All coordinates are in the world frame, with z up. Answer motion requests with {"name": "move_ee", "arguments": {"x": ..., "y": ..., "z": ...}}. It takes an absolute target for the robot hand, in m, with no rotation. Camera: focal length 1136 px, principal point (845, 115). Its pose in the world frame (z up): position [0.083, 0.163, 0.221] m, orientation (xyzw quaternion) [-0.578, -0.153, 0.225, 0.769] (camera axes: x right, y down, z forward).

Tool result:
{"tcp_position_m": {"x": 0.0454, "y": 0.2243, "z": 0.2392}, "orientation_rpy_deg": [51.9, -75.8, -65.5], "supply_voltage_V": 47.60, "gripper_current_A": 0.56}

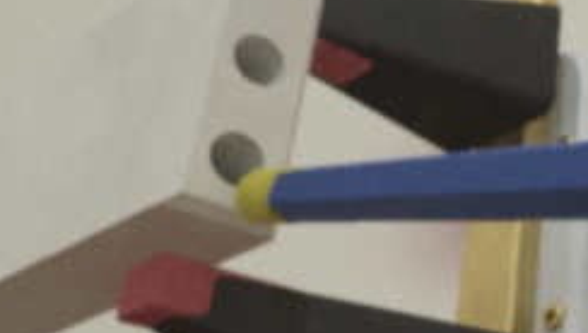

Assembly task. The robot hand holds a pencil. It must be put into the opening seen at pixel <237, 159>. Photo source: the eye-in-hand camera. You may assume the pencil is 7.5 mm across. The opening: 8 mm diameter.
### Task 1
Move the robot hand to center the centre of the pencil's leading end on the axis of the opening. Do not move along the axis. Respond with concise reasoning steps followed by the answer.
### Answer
Now at {"x": 0.0454, "y": 0.2243, "z": 0.2392}
Move by {"x": -0.0008, "y": -0.0028, "z": 0.0053}
x: 0.0454 - 0.0008 = 0.0446
y: 0.2243 - 0.0028 = 0.2215
z: 0.2392 + 0.0053 = 0.2445
=> {"name": "move_ee", "arguments": {"x": 0.0446, "y": 0.2215, "z": 0.2445}}
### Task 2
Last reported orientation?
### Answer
[51.9, -75.8, -65.5]
